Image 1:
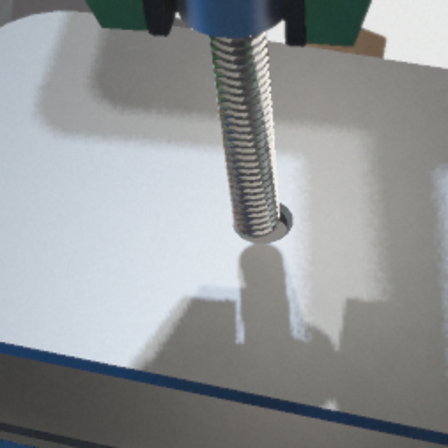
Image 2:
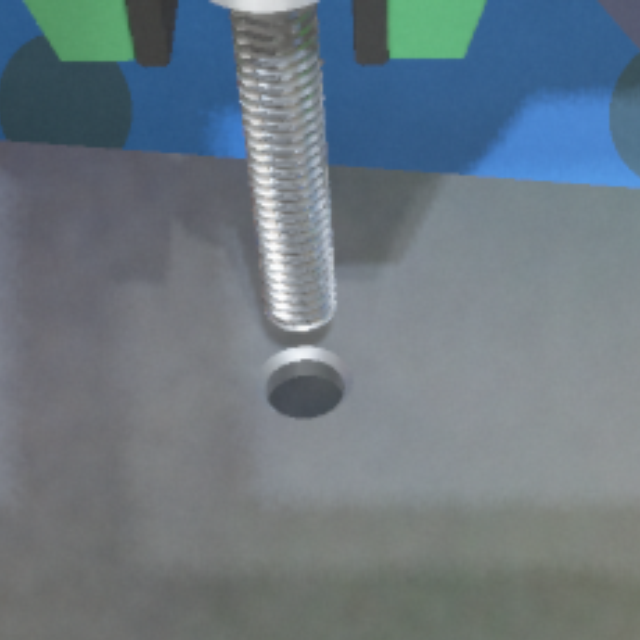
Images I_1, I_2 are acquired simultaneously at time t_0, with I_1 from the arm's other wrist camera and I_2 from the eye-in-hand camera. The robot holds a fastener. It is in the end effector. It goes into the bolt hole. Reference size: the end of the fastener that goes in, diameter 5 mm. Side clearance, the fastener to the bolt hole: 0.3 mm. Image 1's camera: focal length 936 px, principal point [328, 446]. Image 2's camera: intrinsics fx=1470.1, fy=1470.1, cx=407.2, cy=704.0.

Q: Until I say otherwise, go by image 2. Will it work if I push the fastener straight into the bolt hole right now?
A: Not yet. Shift the fastener 3.5 mm nearer to the camera. Then slide it straight in.
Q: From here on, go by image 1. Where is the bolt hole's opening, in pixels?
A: [262, 221]
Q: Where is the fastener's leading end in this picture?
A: [256, 221]
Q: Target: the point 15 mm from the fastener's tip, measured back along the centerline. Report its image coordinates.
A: [244, 104]
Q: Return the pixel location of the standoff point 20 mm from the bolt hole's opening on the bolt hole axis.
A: [248, 65]
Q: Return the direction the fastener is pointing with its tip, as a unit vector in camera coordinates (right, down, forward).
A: [0.01, 0.51, 0.86]
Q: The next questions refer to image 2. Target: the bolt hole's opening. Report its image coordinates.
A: [304, 382]
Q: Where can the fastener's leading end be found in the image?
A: [300, 307]
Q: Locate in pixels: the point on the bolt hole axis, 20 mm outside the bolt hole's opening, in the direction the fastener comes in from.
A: [281, 139]
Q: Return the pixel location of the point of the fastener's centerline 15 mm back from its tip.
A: [283, 119]
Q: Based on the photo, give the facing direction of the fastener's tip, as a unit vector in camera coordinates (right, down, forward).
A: [0.01, 0.51, 0.86]
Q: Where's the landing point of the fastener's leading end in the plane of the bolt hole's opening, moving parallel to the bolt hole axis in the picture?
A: [304, 344]
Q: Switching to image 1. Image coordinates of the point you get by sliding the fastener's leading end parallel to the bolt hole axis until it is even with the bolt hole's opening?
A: [258, 245]
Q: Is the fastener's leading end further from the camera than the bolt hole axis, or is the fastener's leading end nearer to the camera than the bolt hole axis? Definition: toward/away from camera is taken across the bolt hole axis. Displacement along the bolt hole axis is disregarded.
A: Nearer
